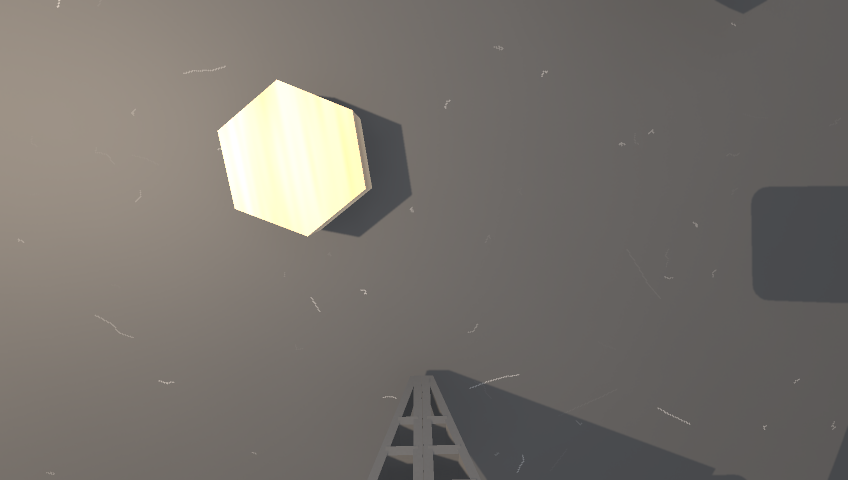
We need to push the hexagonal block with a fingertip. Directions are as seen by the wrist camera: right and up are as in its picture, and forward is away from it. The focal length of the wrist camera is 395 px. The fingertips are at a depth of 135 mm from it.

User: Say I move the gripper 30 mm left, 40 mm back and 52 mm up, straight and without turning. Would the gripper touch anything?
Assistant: No.

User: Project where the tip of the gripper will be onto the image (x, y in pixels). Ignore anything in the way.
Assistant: [297, 224]

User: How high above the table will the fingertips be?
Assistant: 37 mm

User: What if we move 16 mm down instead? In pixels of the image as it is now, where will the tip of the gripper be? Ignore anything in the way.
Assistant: [421, 428]

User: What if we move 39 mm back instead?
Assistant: [420, 441]

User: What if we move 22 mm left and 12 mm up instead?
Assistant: [356, 346]
